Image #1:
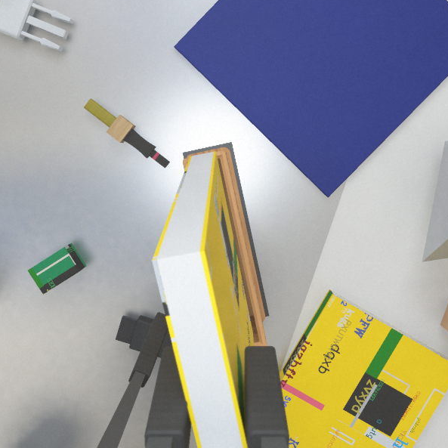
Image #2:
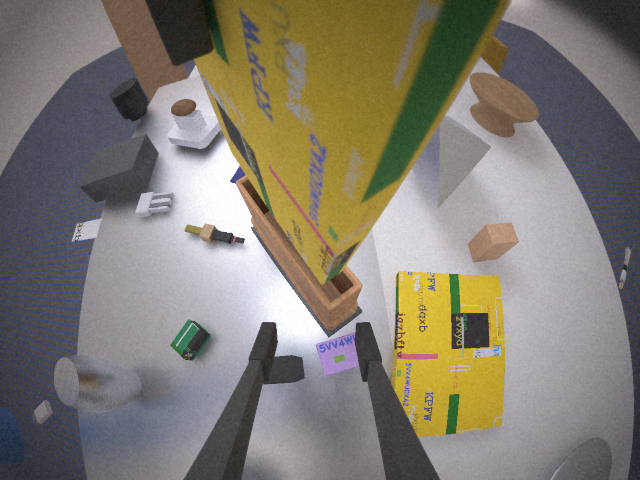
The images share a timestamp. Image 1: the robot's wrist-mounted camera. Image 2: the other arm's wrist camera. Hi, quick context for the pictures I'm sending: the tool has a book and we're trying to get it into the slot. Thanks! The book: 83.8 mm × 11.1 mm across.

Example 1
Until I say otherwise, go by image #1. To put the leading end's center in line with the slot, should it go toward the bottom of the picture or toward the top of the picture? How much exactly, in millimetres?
5.3 mm down
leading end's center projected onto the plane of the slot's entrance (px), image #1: (222, 242)
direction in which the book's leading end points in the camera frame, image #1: [0.00, -0.22, 0.97]
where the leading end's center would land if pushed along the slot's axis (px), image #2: (284, 219)
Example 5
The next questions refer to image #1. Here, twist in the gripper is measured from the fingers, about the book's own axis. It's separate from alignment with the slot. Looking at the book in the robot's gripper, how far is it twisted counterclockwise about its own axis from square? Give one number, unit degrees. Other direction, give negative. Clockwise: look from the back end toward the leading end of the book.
+11
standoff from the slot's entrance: 12.3 mm
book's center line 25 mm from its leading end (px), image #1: (221, 270)
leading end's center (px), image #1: (222, 247)
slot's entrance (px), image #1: (225, 254)
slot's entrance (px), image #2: (290, 226)
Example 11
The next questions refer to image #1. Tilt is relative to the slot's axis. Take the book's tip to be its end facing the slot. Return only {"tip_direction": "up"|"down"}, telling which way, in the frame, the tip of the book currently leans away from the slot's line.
{"tip_direction": "up"}
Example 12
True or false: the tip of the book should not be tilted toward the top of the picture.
True
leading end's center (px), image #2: (280, 206)
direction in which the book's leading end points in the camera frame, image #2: [-0.04, 0.28, 0.96]
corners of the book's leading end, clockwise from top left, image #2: (232, 154), (249, 144), (341, 271), (321, 285)
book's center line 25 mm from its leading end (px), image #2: (274, 181)
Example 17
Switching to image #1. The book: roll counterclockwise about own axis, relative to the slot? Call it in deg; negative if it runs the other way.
-1
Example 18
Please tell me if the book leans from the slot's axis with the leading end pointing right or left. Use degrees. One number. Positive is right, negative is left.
0
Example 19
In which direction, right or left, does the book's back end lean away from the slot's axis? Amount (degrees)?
0 degrees
